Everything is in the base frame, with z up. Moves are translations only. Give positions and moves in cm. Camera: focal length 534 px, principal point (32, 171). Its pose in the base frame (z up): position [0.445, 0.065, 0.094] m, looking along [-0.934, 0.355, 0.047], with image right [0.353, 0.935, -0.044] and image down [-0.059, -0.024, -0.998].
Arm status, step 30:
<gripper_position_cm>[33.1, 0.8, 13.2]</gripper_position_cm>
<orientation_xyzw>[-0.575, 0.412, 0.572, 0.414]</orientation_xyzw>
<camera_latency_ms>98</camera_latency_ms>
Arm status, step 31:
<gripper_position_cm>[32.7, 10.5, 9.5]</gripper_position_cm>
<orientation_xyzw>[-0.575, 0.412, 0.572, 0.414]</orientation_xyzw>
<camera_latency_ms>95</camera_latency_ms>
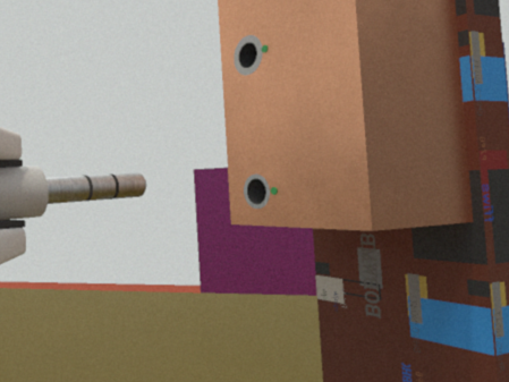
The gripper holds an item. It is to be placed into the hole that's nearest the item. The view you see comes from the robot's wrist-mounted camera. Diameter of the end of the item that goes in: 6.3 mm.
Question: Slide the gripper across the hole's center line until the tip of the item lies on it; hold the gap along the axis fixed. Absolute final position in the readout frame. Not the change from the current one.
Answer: [33.3, 10.5, 9.2]

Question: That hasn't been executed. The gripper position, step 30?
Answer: [33.1, 0.8, 13.2]

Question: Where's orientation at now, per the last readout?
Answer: [-0.575, 0.412, 0.572, 0.414]
